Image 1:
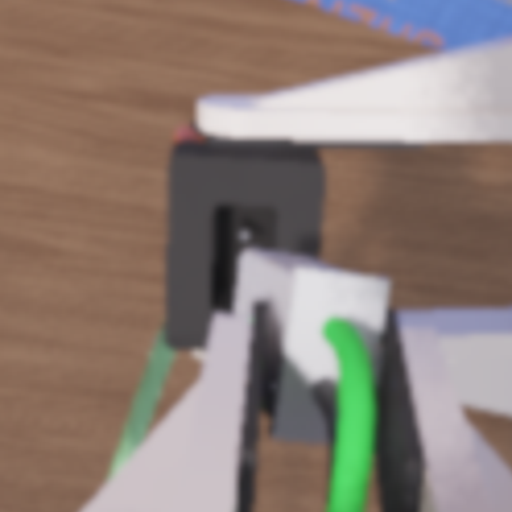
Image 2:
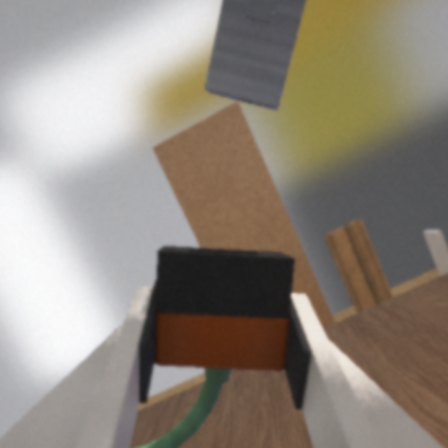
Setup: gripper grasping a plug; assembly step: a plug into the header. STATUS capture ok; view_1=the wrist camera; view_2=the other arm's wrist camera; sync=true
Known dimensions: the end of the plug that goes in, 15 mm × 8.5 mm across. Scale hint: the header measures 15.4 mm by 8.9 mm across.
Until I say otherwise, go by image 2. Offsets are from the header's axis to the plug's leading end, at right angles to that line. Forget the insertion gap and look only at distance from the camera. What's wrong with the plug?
Too close to the camera.
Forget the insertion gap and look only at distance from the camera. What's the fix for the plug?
Move it away from the camera.
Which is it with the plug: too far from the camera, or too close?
Too close to the camera, 2.5 mm.
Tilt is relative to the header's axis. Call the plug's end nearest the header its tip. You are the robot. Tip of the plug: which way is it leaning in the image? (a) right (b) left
b
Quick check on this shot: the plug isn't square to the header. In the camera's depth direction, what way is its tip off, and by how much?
Away from the camera, 9°
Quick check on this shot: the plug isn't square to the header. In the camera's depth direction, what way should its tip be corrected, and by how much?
Toward the camera, 9°
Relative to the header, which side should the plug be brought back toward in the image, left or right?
Left
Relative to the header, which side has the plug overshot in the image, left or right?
Right
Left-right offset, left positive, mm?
-1.8 mm
